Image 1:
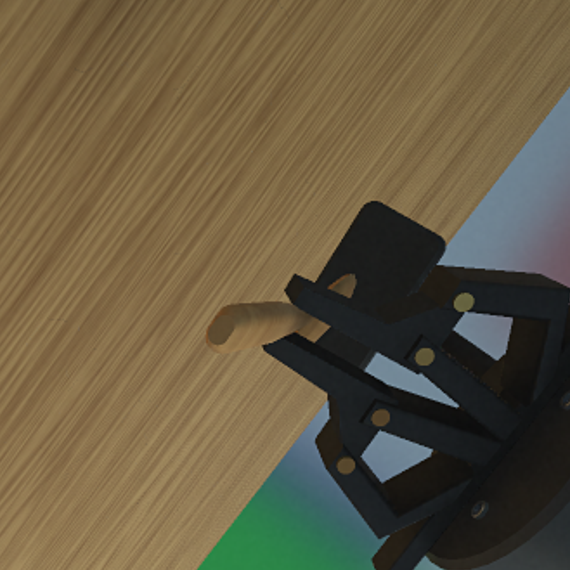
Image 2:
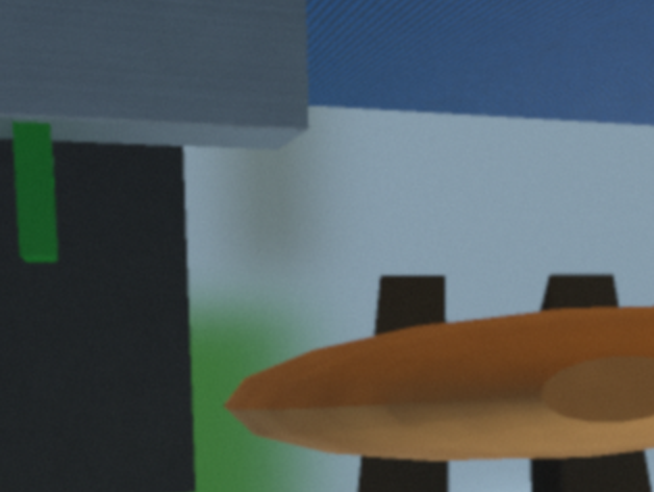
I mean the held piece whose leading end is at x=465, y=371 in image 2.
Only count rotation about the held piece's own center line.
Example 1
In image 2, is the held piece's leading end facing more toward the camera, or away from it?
Away
